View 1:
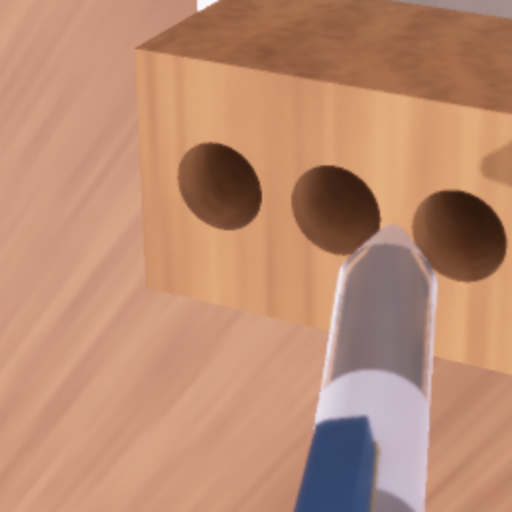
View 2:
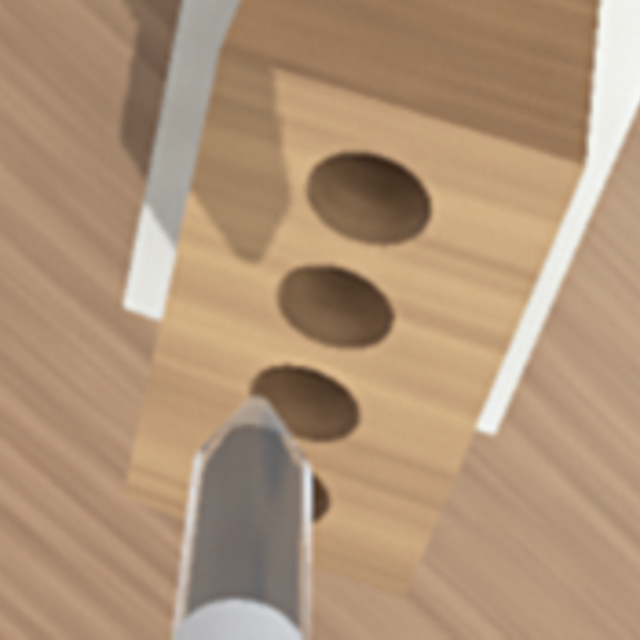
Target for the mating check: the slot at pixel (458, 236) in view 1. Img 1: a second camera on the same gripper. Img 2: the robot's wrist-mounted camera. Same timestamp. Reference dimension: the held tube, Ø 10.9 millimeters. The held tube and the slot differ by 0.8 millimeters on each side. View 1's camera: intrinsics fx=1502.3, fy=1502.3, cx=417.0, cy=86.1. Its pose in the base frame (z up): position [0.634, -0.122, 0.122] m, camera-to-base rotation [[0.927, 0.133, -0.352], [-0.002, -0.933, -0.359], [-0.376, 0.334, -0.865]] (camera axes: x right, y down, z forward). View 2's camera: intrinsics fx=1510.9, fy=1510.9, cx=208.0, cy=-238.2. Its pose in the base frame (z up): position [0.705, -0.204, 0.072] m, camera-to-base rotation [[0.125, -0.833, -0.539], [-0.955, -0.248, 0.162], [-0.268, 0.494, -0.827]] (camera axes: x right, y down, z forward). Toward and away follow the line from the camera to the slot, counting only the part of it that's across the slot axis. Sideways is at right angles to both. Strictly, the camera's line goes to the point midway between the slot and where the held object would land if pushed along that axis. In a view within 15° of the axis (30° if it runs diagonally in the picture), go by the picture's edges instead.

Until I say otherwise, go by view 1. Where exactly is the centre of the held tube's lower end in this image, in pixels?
[392, 233]
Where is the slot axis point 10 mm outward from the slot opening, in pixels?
[428, 272]
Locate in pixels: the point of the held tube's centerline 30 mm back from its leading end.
[374, 408]
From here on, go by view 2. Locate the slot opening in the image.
[334, 307]
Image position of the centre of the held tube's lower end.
[256, 408]
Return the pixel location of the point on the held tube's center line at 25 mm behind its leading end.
[243, 602]
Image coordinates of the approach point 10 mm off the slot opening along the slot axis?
[313, 389]
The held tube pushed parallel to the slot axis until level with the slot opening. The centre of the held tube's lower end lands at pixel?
[282, 317]
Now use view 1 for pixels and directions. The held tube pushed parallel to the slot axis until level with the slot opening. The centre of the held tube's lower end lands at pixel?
[428, 194]
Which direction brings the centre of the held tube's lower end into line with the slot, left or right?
right
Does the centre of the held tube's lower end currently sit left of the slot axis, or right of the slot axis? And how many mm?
left, 6 mm
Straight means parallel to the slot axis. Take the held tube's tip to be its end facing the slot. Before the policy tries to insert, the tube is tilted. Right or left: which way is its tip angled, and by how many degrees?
Left, 20 degrees
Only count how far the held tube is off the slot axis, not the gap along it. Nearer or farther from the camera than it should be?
nearer
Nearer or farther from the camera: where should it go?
farther
